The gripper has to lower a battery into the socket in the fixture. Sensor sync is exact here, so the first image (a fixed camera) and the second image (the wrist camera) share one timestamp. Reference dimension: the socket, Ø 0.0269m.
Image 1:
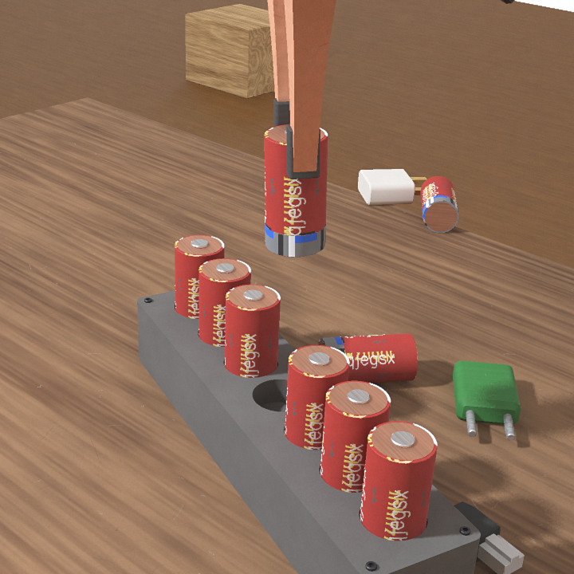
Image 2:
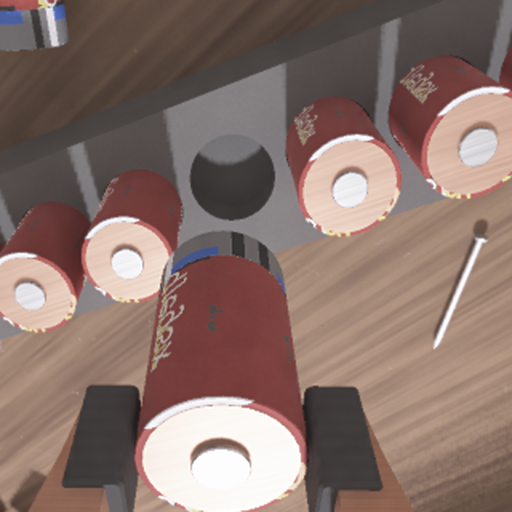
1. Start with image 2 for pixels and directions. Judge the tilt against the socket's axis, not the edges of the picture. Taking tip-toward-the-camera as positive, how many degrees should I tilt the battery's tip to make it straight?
-2 degrees
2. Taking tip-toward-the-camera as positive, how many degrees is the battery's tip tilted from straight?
2 degrees
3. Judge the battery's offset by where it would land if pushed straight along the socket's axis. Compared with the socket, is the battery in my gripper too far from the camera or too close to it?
It's too close to the camera.
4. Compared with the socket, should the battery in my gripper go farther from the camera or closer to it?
It should go farther from the camera.
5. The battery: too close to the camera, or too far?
Too close
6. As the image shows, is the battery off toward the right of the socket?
No
